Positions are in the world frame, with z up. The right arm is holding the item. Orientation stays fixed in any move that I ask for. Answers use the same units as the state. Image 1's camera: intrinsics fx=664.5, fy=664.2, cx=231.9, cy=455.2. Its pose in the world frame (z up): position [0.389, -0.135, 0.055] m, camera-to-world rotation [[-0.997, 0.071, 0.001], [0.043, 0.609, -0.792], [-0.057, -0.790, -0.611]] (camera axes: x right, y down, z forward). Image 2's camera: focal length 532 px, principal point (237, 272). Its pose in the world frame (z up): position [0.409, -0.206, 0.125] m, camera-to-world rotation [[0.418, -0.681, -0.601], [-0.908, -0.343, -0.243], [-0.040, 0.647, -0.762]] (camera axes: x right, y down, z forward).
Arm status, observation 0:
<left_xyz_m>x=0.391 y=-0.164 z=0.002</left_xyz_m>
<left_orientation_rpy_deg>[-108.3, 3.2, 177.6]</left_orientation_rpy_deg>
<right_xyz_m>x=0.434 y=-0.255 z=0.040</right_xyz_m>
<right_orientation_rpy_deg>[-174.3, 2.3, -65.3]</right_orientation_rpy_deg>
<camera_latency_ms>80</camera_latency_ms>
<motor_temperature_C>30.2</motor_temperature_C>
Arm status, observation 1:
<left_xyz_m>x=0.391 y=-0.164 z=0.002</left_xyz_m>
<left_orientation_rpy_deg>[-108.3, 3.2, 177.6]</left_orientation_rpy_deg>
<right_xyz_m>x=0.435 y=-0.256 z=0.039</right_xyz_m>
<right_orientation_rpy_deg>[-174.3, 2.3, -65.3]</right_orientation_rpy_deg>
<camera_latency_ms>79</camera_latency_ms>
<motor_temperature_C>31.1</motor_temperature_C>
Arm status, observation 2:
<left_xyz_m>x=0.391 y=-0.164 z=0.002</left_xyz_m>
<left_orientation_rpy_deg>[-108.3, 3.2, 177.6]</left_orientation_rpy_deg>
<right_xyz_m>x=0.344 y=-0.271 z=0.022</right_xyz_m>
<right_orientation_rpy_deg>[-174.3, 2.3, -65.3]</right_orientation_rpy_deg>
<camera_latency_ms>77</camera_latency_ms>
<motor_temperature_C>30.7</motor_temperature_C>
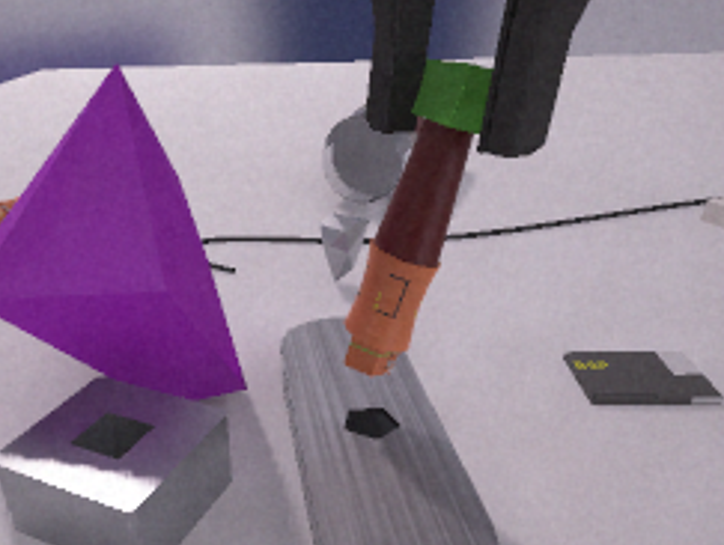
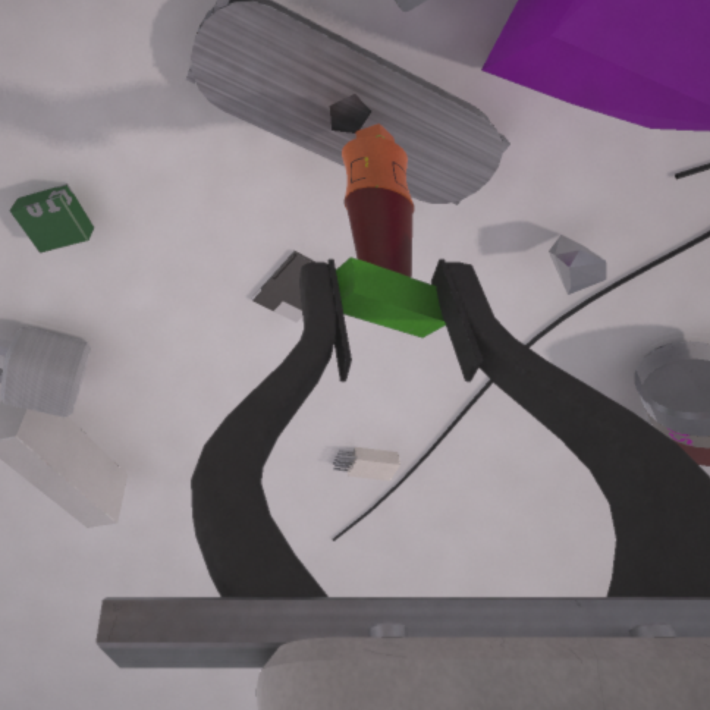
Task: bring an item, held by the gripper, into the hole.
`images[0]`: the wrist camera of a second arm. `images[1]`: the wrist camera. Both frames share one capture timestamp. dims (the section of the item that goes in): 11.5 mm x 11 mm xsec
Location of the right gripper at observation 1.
x=0.435 y=-0.256 z=0.039
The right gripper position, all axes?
x=0.344 y=-0.271 z=0.022
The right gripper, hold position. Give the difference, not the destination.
x=0.000 y=0.000 z=0.000
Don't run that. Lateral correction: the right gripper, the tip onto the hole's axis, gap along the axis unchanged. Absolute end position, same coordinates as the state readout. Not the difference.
x=0.343 y=-0.265 z=0.022
